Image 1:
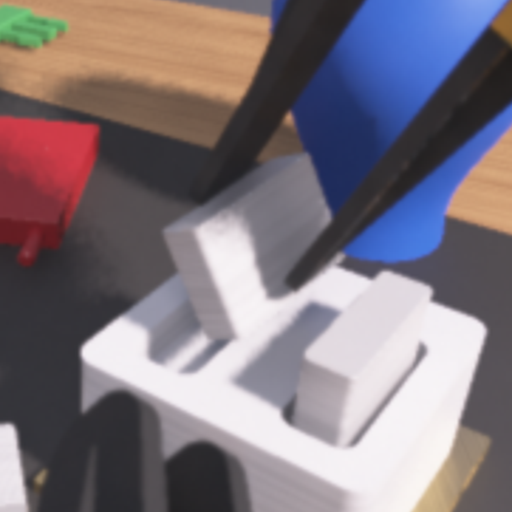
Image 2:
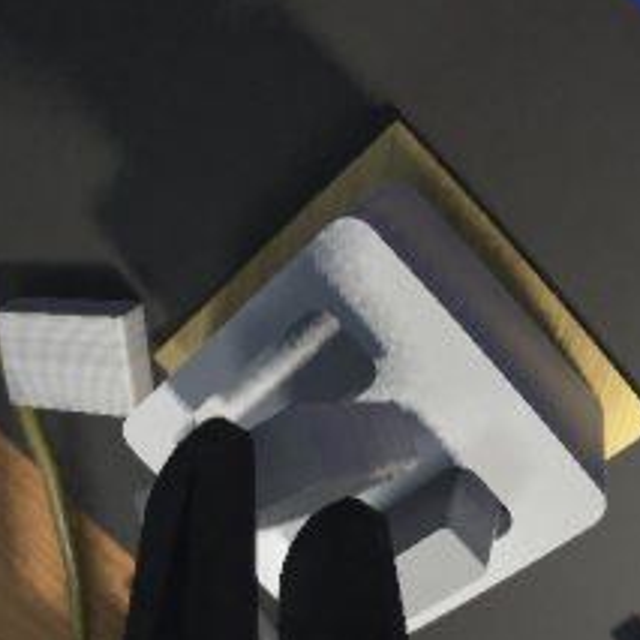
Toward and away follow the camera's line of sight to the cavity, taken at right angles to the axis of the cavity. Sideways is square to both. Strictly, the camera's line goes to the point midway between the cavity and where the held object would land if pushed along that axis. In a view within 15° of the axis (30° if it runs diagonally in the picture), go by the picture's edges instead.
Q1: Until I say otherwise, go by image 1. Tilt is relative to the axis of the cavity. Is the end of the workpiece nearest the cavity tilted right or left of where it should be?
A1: right
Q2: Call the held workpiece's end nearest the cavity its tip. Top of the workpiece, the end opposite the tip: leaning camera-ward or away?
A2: Away
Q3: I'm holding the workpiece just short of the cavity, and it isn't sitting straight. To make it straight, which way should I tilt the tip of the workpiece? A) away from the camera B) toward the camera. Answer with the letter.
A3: A
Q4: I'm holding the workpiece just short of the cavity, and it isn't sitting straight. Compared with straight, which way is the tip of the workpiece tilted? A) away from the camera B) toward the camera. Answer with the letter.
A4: B
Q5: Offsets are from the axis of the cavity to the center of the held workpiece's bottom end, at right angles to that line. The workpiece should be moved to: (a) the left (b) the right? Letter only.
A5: a
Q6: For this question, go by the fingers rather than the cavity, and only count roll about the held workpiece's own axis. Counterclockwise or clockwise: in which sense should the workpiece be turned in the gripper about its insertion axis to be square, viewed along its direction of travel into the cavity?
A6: Counterclockwise
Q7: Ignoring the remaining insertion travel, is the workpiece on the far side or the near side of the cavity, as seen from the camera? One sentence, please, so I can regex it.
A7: It is on the near side.
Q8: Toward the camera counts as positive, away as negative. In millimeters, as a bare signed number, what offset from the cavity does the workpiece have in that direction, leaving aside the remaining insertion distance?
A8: 2
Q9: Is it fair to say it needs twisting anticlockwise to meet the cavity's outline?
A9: Yes
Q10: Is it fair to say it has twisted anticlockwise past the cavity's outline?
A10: No
